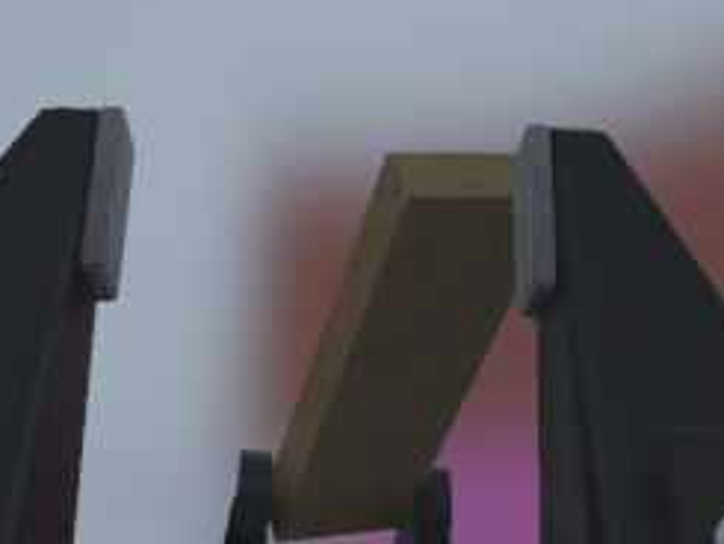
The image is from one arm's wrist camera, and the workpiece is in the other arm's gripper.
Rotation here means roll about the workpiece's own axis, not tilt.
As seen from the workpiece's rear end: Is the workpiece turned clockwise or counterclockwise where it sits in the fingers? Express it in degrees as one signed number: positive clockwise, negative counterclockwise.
17

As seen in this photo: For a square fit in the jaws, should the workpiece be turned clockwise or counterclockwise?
Clockwise
